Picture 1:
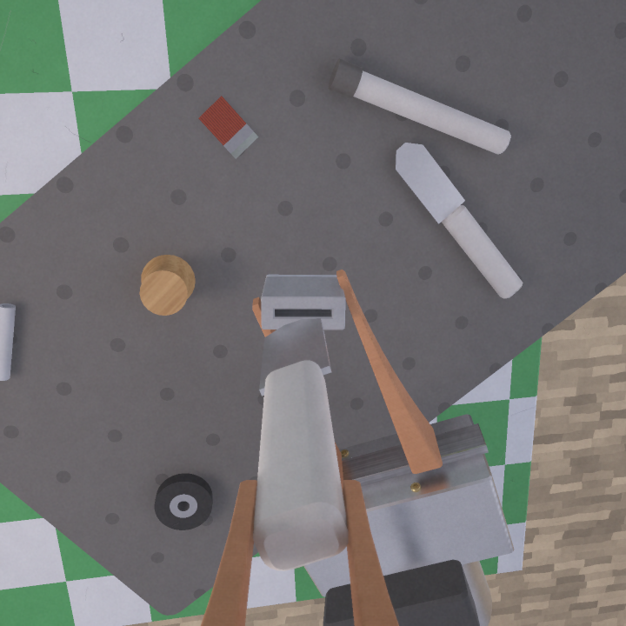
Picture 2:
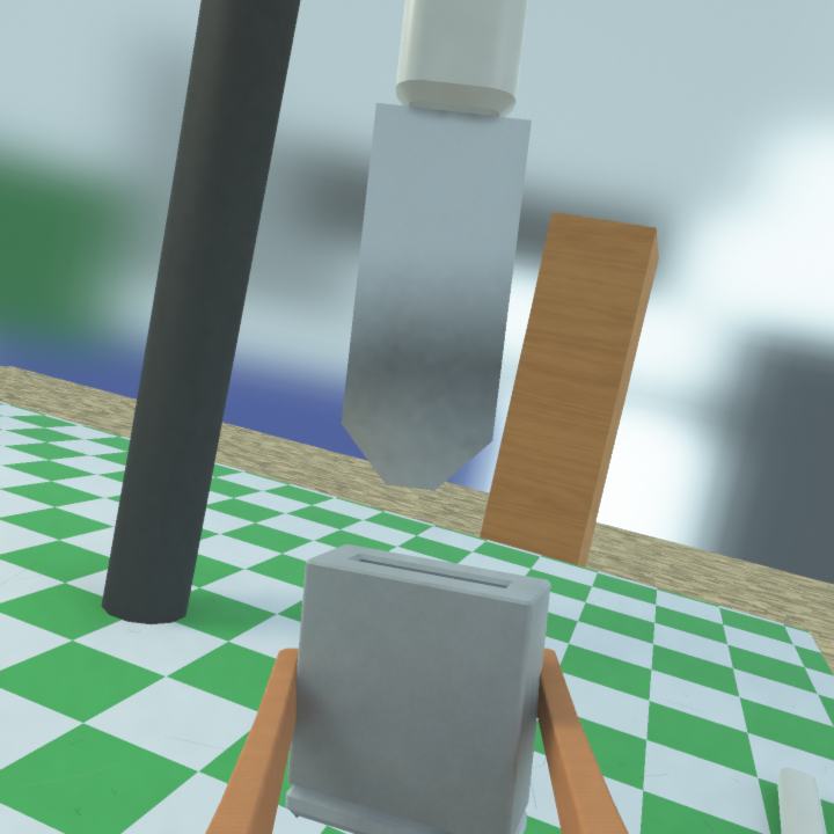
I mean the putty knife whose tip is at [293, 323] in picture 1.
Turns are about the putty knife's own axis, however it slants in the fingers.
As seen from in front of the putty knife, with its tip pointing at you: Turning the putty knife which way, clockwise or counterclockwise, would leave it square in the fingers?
counterclockwise

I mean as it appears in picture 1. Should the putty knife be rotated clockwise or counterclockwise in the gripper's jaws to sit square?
clockwise

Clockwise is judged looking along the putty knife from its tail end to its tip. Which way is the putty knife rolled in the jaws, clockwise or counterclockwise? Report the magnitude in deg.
20 degrees counterclockwise
